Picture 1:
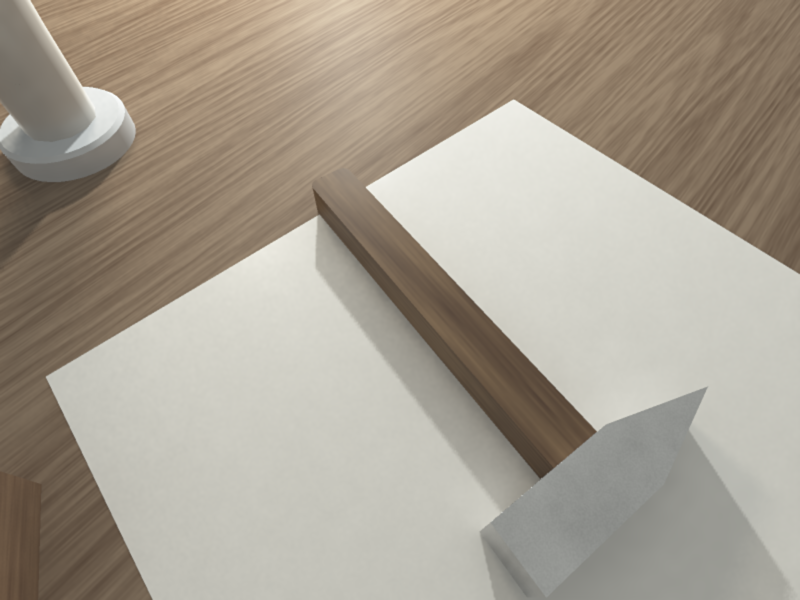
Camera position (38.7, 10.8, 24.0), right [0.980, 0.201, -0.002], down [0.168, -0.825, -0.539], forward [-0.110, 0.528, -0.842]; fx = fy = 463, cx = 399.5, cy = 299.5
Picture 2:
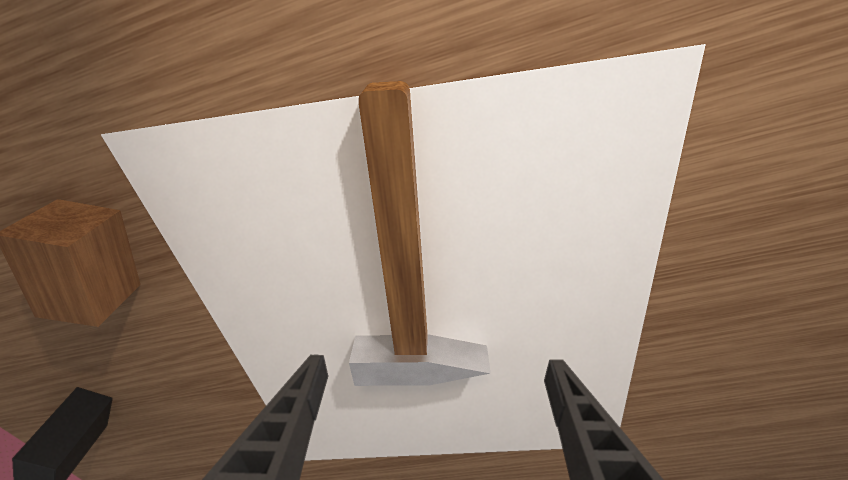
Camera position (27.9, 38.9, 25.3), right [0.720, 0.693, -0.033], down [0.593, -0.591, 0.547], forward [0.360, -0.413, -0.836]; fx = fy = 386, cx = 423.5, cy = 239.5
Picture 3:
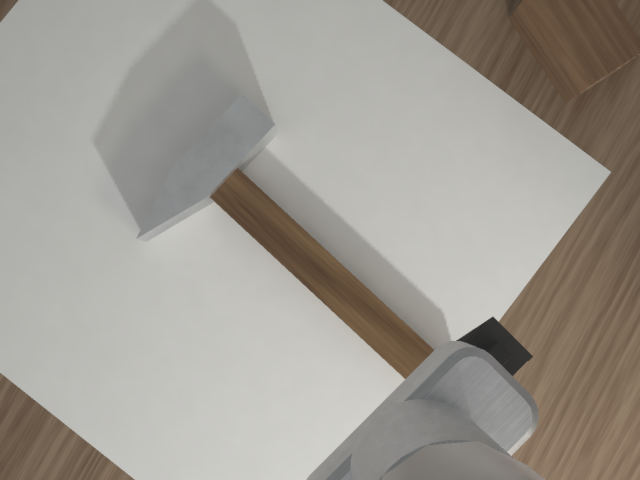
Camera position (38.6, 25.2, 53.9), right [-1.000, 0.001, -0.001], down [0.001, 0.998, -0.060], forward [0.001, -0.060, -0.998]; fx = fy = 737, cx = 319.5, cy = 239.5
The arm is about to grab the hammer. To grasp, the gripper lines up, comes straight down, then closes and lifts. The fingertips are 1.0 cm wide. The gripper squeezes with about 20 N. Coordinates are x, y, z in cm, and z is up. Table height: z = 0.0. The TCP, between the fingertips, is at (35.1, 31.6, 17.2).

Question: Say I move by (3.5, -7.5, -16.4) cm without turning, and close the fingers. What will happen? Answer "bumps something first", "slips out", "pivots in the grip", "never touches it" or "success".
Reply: pivots in the grip
